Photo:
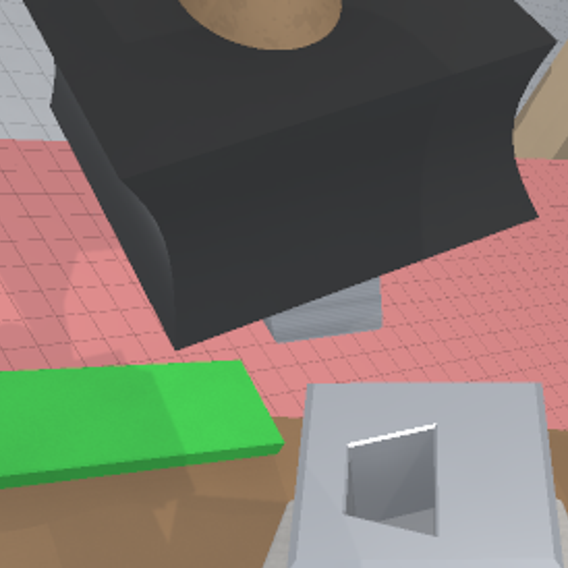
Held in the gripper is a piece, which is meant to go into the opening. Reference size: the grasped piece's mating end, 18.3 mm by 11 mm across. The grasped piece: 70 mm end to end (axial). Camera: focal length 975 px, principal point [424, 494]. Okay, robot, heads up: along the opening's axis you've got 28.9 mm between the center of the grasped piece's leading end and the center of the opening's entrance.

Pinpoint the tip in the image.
[302, 295]

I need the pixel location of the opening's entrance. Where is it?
[391, 477]

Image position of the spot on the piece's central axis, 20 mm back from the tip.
[277, 138]

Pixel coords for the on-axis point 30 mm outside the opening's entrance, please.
[383, 295]

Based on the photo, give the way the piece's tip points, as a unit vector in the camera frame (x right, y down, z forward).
[0.01, 0.56, 0.83]

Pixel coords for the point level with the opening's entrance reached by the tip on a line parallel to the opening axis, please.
[323, 470]

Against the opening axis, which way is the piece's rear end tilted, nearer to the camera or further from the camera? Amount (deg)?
6° nearer

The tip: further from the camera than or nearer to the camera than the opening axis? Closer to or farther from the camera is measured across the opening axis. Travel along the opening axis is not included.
Further

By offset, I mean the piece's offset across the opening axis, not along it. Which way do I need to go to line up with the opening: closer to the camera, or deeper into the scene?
Closer to the camera.

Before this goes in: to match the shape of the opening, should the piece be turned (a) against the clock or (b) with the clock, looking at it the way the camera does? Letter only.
b

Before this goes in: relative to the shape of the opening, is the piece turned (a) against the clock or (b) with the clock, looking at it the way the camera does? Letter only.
a

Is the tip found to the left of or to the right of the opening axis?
Left

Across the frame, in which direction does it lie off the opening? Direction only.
left

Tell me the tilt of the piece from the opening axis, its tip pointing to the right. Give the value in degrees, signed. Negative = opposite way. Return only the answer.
1

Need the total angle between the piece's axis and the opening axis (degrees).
6
